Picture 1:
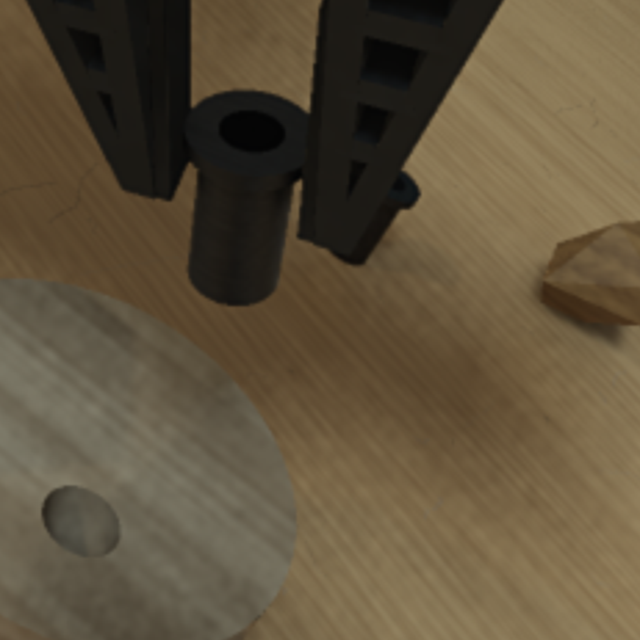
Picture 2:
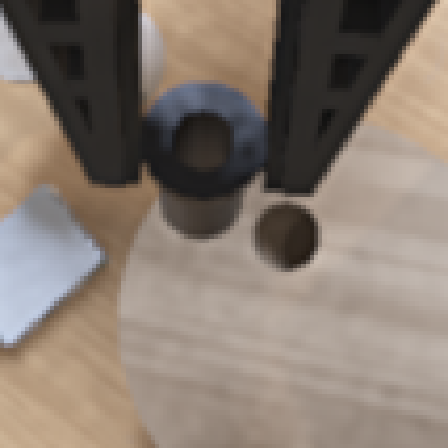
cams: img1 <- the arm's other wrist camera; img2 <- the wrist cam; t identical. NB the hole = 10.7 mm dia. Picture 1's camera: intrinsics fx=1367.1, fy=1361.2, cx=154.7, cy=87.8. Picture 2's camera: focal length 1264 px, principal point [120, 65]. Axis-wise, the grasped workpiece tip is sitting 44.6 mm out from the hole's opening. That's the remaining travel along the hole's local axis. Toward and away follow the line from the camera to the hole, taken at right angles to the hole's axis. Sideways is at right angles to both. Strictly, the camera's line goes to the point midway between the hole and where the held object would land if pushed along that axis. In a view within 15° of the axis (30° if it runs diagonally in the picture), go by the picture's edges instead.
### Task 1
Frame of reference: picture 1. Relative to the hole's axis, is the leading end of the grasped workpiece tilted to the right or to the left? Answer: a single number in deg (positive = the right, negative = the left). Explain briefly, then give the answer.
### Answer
Leading end at [233, 272]
20 mm back along its center line: [251, 133]
If it were straight, that would be at [317, 135]
The difference has a component of 56.5 px to the left
At about 9.86 px/mm, that's 56.5 / 9.86 = 5.7 mm
Its tail end leans asin(5.7 / 20) = 17° that way, so its leading end points to the right
Answer: 17

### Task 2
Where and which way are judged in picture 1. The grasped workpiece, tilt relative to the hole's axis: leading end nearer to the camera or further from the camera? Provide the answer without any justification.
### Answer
further

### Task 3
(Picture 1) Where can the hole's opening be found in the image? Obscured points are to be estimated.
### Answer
[81, 520]

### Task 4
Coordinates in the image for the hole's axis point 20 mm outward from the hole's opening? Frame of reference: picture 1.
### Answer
[144, 417]

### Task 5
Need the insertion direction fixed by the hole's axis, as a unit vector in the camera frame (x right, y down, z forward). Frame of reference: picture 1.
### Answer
[-0.40, 0.77, 0.49]

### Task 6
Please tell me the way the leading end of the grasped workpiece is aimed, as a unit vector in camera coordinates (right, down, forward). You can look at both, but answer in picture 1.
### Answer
[-0.06, 0.79, 0.61]

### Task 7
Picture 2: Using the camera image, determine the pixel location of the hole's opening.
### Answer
[286, 236]

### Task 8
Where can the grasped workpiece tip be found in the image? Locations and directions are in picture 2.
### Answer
[200, 199]

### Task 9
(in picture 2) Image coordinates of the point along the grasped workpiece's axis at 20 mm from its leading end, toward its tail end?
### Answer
[203, 140]

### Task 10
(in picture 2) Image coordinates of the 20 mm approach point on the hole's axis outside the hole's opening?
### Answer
[252, 222]

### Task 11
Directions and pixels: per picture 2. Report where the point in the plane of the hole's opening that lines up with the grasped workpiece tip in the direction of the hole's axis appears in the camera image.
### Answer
[286, 236]

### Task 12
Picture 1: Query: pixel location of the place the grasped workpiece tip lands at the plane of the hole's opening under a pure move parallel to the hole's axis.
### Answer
[81, 520]

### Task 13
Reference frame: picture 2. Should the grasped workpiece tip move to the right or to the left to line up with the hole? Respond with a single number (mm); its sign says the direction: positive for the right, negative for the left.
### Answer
-0.1

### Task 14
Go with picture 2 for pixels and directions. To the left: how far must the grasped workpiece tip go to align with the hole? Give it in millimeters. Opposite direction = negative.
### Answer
0.1
